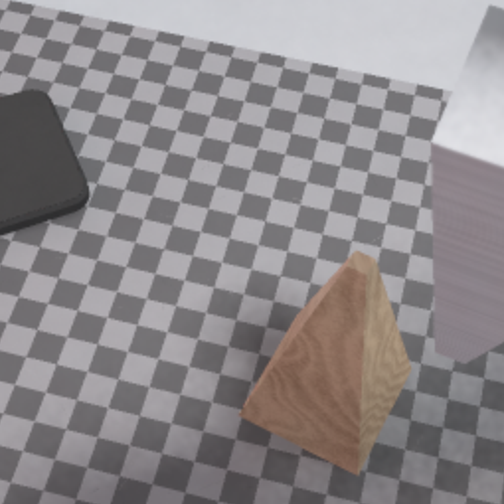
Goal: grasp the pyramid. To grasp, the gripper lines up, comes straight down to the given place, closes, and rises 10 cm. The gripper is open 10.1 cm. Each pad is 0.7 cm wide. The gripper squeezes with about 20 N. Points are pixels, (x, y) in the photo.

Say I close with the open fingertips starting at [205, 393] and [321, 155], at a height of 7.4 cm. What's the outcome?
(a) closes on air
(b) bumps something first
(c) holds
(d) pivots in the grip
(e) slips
a
